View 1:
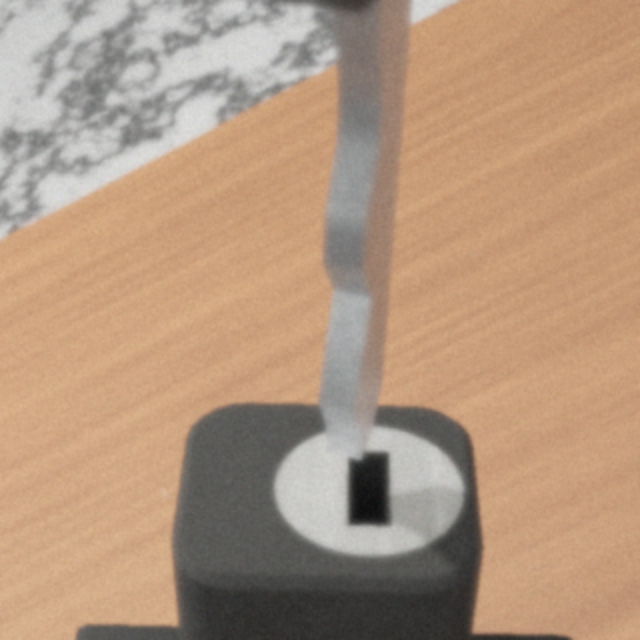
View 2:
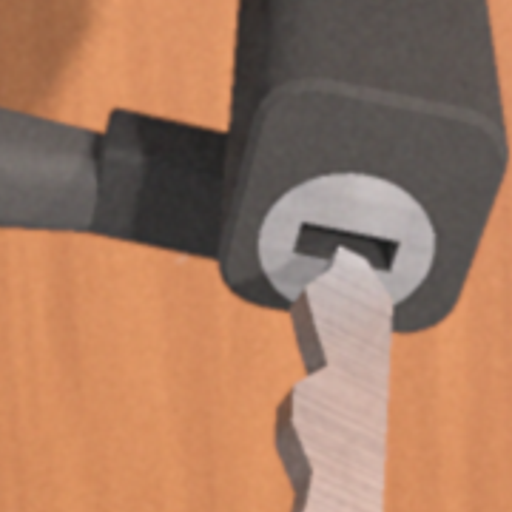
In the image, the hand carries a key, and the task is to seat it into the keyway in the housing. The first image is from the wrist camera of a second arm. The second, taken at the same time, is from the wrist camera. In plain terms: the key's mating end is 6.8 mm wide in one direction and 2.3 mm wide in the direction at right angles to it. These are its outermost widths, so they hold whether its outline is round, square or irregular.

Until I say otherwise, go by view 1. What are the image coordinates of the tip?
(348, 445)

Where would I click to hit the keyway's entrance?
(369, 488)

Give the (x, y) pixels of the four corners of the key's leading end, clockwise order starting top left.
(336, 430), (369, 439), (360, 459), (327, 451)

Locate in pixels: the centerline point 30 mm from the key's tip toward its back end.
(373, 11)

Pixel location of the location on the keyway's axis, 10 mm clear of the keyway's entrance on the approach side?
(374, 372)

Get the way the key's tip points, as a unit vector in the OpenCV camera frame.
[-0.02, 0.70, 0.71]

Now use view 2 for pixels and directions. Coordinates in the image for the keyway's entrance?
(346, 246)

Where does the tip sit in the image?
(344, 264)

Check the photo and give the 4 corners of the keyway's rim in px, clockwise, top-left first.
(301, 220), (401, 240), (390, 272), (291, 252)

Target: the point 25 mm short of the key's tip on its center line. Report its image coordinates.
(323, 508)

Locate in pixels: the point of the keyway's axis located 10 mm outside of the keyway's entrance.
(347, 331)

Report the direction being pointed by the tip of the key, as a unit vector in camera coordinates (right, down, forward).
[0.07, -0.61, 0.79]

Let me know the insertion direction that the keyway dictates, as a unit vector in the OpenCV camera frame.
[0.01, -0.62, 0.79]

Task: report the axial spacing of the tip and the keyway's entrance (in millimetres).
4 mm

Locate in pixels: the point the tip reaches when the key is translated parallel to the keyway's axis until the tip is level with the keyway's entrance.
(343, 228)

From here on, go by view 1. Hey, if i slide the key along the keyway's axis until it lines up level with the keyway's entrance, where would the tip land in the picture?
(346, 493)

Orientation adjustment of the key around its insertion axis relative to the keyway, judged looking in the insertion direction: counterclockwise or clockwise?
counterclockwise

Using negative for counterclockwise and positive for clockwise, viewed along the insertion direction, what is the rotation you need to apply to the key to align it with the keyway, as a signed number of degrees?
-17°

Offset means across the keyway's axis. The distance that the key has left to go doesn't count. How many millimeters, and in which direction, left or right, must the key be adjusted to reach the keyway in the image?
2 mm, right

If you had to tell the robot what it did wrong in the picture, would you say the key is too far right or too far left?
I'd say it's too far left.

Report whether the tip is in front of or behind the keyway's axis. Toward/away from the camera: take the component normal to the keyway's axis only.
in front

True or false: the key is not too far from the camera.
True

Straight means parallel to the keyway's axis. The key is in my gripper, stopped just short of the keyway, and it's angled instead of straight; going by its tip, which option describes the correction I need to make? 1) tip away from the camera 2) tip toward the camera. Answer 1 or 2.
2

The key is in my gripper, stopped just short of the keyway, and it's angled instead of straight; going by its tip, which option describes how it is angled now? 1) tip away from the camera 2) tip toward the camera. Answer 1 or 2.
1

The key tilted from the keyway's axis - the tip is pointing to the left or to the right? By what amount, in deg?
left, 1°

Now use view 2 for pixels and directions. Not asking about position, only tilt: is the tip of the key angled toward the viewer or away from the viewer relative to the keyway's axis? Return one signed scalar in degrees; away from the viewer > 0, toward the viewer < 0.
0
